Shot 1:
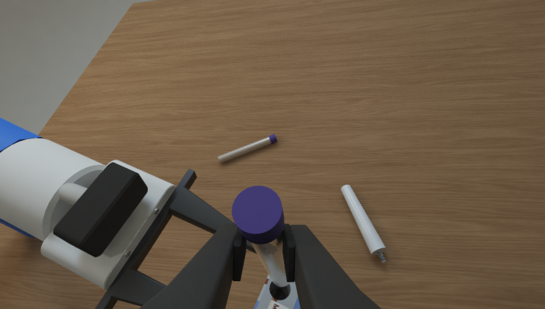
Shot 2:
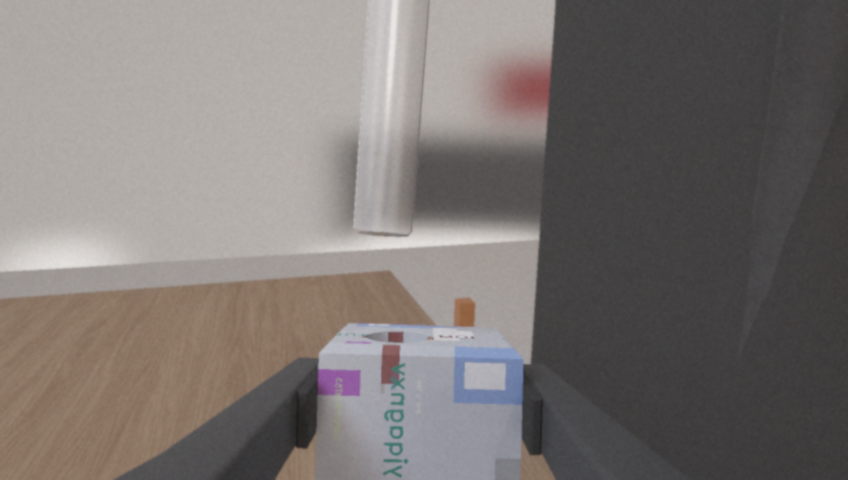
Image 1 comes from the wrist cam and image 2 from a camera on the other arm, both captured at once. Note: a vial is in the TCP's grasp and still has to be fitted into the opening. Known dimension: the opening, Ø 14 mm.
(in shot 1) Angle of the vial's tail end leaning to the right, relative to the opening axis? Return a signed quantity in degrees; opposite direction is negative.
-7

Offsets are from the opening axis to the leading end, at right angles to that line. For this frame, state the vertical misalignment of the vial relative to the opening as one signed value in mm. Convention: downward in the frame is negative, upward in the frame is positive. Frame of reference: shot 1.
+4 mm

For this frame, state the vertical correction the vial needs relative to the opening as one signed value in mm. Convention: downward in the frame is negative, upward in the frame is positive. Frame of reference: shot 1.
-4 mm
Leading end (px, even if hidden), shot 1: [281, 275]
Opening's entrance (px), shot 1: [279, 288]
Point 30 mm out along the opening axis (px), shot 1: [282, 280]
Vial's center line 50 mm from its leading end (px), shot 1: [274, 255]
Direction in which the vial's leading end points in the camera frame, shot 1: [0.10, 0.51, 0.85]
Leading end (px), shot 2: [382, 234]
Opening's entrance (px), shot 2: [397, 336]
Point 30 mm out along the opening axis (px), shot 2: [401, 204]
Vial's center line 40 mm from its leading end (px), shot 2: [395, 49]
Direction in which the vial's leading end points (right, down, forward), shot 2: [-0.08, 0.99, 0.10]
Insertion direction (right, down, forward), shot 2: [-0.03, 1.00, -0.01]
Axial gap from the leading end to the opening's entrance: 23 mm
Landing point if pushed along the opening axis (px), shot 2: [379, 337]
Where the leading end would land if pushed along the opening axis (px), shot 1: [279, 282]

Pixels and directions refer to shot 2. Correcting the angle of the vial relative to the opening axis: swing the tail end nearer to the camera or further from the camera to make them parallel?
Further

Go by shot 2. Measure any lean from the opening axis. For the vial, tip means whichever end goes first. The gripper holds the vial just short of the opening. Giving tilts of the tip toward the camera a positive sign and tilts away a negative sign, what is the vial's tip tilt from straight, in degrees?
-7°

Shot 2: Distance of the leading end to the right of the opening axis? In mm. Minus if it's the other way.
-4

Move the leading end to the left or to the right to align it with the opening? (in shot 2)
Right
